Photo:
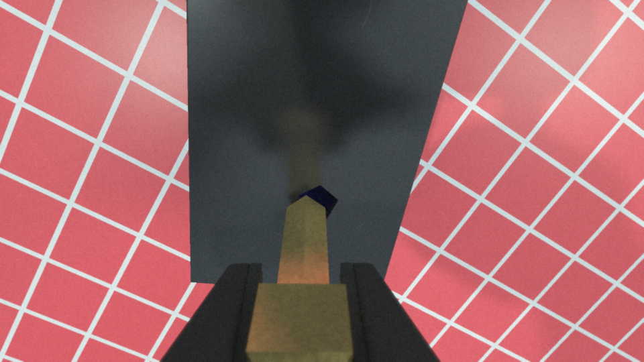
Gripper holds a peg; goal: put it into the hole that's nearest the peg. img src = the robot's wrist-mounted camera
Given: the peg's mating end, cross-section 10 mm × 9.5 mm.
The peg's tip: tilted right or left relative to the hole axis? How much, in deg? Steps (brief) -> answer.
Tip at (306, 212)
30 mm back along its center line: (303, 294)
If it were straight, that would be at (307, 298)
The difference has a component of 3.8 px left
At about 5.23 px/mm, that's 3.8 / 5.23 = 0.7 mm
Its back end leans asin(0.7 / 30) = 1° that way, so its tip points right
Answer: right, 1°
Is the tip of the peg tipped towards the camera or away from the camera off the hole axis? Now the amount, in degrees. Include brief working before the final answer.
If it were straight, the peg would be seen about 33° from end-on
It's seen about 31° from end-on
Its back end leans 33 - 31 = 2° towards the camera, so its tip points away from the camera
Answer: away, 2°
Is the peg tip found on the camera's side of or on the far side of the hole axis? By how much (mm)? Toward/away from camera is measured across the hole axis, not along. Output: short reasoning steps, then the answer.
Tip at (306, 212), hole at (317, 203)
Gap along the axis ≈ 3.0 mm
Pushed straight in, it lands at (305, 206)
Its miss has a component of 2.8 px away from the camera
Scale that way ≈ 3.17 px/mm
Offset = 2.8 / 3.17 = 0.9 mm
Answer: far side, 0.9 mm
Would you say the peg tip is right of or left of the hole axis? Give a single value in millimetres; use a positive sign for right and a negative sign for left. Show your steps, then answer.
Tip at (306, 212), hole at (317, 203)
Gap along the axis ≈ 3.0 mm
Pushed straight in, it lands at (305, 206)
Its miss has a component of 11.5 px left
Scale that way ≈ 3.74 px/mm
Offset = 11.5 / 3.74 = 3.1 mm
Answer: -3.1
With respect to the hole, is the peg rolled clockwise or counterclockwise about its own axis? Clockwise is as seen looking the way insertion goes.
counterclockwise
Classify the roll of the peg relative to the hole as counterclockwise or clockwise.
counterclockwise
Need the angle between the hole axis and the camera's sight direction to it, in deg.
32°
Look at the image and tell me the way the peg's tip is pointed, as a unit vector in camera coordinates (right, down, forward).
[-0.02, -0.45, 0.89]
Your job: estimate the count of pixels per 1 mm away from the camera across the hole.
3.2
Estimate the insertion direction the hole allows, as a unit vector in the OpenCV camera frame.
[-0.04, -0.47, 0.88]
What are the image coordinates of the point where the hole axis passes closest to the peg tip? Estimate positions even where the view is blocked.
(317, 209)
